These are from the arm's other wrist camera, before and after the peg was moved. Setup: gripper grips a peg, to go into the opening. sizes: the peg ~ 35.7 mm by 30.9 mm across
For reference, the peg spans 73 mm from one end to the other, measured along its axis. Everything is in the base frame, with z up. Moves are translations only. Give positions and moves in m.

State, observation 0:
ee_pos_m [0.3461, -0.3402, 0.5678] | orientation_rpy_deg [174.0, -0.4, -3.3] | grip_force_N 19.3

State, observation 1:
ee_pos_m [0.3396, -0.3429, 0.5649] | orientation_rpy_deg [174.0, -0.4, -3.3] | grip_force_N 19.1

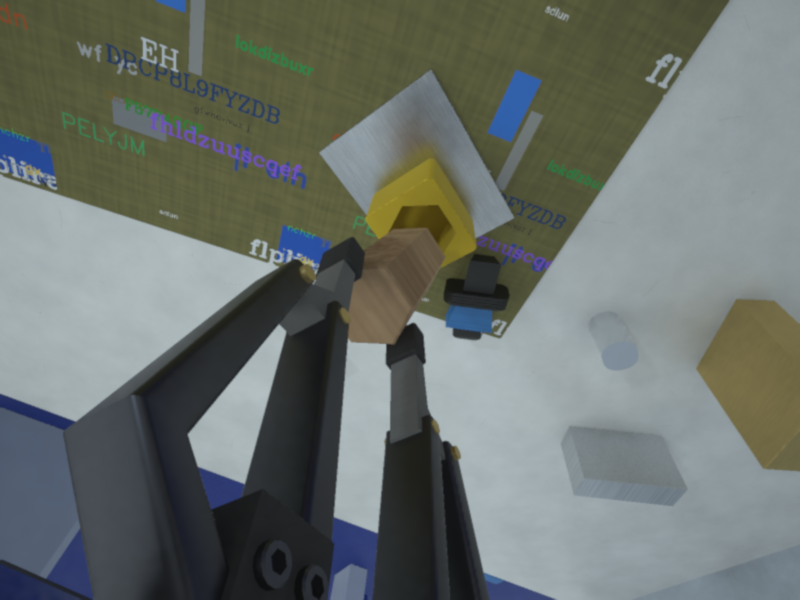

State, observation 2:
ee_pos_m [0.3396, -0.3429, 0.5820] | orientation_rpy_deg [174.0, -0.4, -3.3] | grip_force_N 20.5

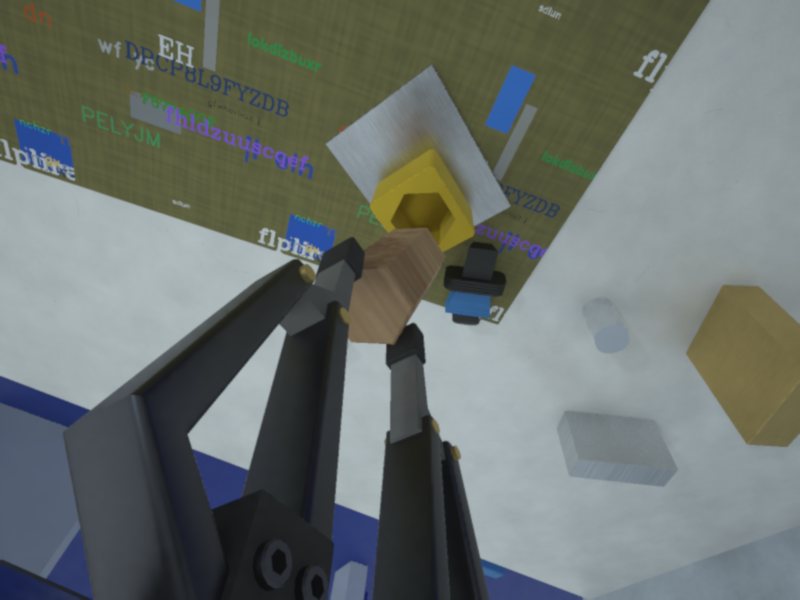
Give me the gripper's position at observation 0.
[0.3461, -0.3402, 0.5678]
